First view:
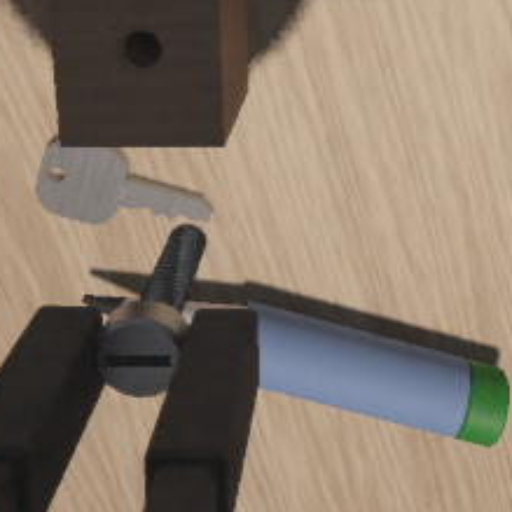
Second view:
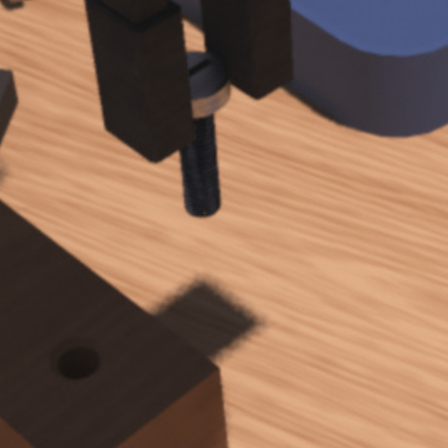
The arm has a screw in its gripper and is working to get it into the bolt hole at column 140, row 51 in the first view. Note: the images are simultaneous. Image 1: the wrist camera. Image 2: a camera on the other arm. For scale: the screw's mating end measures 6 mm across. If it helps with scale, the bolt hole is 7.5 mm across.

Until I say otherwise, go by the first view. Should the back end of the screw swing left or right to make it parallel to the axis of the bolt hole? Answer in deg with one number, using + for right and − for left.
0.0
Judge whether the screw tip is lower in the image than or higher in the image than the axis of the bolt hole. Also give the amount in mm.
lower, 19 mm
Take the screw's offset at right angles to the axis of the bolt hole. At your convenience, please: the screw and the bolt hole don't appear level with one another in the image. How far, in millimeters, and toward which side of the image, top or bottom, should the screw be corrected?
Toward the top, 19 mm
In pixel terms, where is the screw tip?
(188, 240)
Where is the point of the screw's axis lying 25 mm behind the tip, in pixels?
(144, 348)
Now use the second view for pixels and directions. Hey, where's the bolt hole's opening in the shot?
(78, 358)
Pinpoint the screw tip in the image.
(203, 206)
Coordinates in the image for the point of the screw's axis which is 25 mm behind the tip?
(191, 85)
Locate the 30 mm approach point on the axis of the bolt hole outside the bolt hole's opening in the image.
(53, 237)
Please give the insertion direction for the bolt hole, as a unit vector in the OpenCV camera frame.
[-0.02, 0.74, 0.67]
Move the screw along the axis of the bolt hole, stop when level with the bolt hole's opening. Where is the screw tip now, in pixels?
(219, 360)
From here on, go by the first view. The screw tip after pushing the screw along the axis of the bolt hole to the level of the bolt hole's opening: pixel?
(229, 141)
